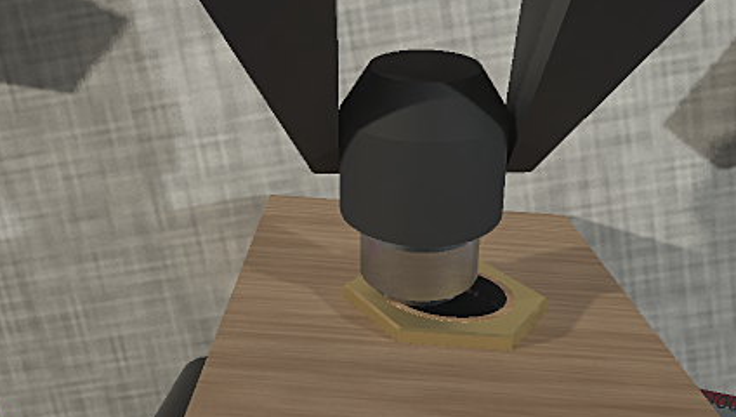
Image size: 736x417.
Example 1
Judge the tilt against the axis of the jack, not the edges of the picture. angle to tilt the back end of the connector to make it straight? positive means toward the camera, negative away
-9.5°
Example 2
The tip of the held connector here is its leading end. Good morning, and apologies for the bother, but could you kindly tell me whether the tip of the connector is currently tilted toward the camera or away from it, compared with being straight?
Away
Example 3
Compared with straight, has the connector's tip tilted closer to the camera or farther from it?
Farther from the camera.
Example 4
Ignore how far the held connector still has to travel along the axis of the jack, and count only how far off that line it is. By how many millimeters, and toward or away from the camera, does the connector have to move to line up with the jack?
1 mm away from the camera.
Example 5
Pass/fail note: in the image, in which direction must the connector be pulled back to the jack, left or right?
Right
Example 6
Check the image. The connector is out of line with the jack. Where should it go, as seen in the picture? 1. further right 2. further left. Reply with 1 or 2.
1
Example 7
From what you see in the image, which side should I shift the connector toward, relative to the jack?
The right
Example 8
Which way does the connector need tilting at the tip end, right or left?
Left
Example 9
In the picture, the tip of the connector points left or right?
right
